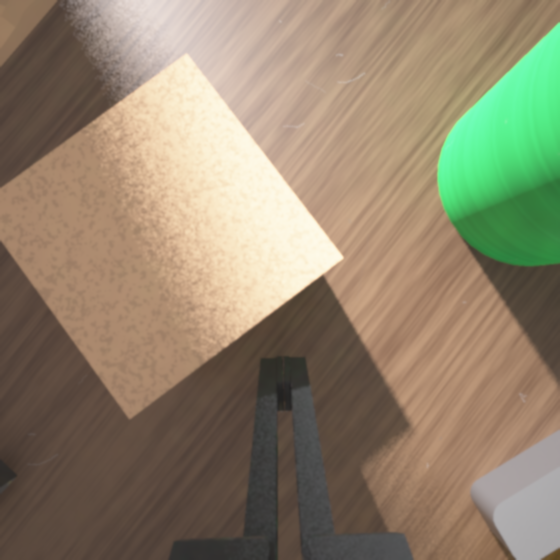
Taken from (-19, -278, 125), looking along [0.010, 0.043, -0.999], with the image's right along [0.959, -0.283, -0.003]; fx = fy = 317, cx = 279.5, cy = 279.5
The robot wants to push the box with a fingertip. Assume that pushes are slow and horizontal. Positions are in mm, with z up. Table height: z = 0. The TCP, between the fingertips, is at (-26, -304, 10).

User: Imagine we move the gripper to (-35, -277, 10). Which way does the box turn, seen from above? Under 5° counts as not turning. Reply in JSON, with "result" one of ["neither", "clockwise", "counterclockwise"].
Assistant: {"result": "neither"}

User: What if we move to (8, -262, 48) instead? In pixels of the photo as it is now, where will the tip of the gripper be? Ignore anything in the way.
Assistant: (367, 198)
